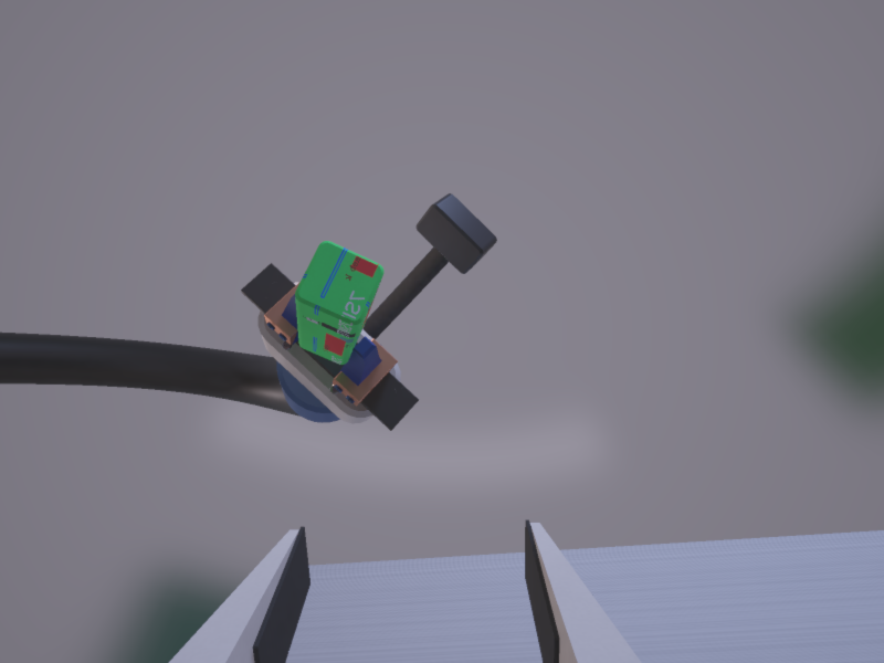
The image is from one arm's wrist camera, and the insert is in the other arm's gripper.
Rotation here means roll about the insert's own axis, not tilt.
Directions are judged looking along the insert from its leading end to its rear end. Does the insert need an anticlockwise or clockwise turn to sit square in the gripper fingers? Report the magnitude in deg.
20° clockwise
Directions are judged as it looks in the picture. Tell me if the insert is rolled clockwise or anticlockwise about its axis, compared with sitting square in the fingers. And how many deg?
20° anticlockwise
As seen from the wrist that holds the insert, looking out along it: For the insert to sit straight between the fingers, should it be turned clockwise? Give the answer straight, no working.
no
